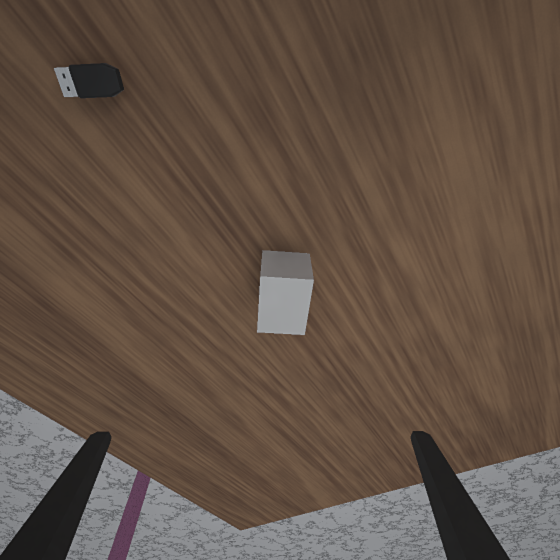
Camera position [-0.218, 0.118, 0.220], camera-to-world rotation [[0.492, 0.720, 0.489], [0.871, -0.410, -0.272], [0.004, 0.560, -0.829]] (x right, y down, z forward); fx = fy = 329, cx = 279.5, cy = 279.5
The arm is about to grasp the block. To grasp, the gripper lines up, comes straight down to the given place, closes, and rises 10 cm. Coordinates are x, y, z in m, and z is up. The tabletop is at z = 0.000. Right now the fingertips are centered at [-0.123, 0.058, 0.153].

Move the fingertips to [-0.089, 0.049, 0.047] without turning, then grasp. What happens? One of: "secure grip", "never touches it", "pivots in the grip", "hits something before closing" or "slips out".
never touches it
